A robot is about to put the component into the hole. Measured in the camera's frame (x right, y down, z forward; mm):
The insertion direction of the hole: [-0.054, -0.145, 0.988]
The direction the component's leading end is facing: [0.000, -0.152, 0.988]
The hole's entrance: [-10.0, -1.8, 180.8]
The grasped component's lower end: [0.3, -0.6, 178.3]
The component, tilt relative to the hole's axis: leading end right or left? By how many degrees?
Right, 3°
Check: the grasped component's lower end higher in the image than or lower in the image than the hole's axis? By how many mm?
Lower, 0.8 mm
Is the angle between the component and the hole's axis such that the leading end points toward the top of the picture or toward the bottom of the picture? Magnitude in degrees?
0°
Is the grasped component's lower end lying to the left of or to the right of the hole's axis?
Right
